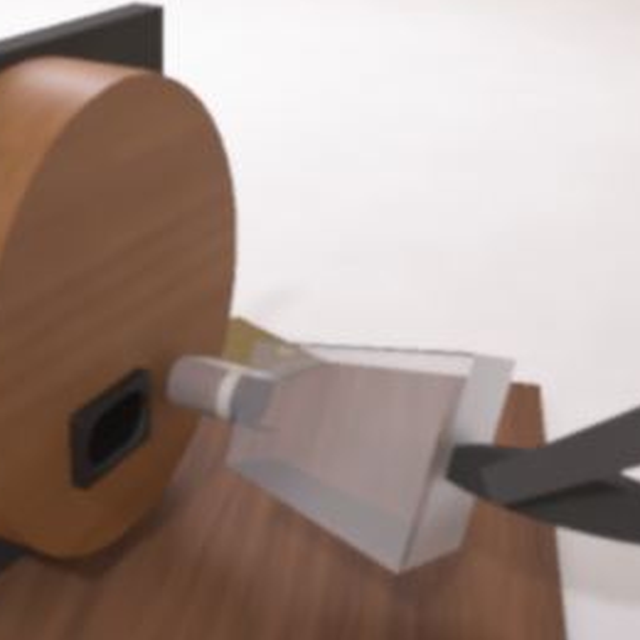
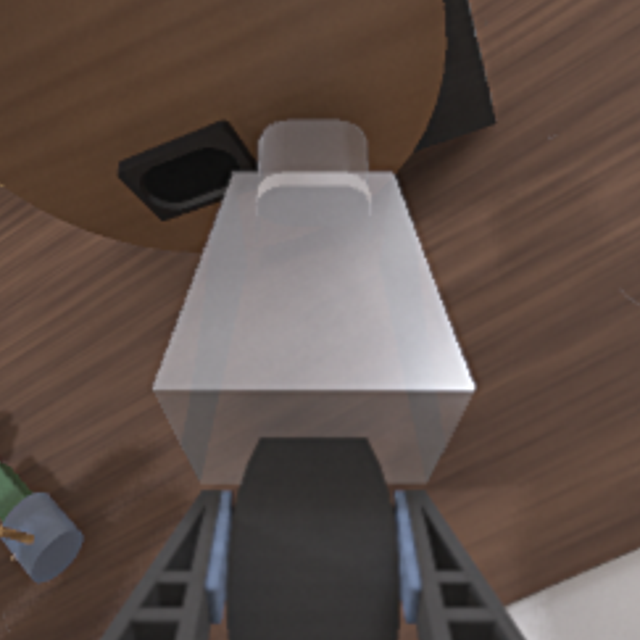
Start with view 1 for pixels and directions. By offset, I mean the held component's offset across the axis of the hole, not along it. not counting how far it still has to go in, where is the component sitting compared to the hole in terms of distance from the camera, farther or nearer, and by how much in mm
farther, 24.0 mm
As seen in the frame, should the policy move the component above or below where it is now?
Below
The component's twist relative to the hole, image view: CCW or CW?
CW
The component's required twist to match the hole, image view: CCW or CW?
CCW
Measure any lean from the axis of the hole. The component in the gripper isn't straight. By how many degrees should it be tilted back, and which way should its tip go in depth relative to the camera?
2.3°, tip toward the camera
